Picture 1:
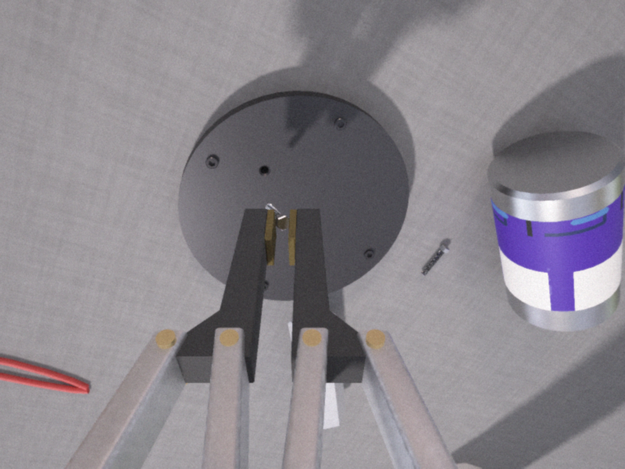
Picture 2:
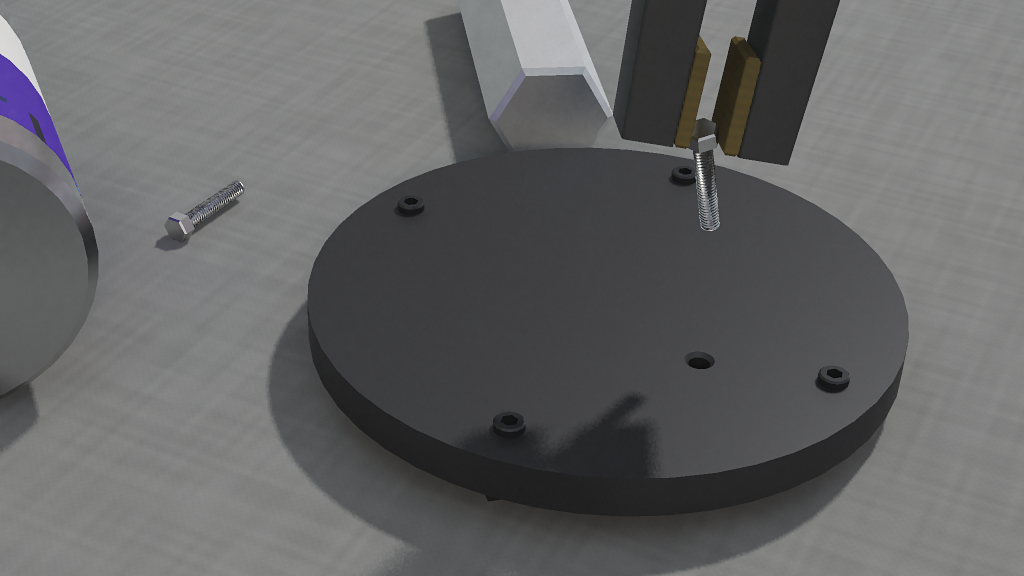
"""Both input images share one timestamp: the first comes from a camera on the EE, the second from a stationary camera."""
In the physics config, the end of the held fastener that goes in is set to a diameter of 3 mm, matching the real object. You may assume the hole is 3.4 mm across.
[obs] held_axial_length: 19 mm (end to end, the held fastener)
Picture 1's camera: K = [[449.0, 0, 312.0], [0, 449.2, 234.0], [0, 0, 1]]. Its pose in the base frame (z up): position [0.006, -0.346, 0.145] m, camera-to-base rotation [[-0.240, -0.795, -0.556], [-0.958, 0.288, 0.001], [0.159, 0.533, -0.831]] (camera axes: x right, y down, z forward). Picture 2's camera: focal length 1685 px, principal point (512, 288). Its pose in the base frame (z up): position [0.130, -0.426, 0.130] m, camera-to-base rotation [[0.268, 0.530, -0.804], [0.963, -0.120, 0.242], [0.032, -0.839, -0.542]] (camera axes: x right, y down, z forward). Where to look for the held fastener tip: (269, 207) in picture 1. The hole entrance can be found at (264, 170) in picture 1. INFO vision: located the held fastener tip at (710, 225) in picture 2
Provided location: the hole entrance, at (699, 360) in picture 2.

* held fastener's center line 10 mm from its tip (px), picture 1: (276, 215)
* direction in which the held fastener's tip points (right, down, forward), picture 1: [-0.34, -0.33, 0.88]
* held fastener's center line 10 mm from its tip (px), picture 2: (705, 176)
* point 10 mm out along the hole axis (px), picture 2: (705, 307)
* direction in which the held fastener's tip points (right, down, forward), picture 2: [0.15, 0.70, 0.69]
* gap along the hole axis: 21.9 mm
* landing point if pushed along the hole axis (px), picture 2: (696, 343)
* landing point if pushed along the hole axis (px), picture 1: (265, 181)
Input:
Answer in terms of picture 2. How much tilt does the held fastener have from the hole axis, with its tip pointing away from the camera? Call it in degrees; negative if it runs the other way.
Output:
13.3
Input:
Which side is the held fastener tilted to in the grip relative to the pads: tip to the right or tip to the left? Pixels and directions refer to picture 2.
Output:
right
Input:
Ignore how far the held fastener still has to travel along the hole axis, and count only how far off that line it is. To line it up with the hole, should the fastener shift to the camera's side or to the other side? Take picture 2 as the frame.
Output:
the camera's side
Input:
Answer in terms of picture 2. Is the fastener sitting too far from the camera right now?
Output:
Yes
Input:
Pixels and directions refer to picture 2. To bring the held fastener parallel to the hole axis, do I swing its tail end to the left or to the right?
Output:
right
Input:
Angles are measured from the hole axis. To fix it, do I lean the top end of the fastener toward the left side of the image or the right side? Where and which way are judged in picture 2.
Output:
Right side
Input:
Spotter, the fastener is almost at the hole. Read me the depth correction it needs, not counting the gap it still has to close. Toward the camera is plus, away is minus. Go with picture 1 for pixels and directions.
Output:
+4.7 mm
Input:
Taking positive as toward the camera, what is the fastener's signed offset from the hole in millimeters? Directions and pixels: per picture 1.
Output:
-4.7 mm
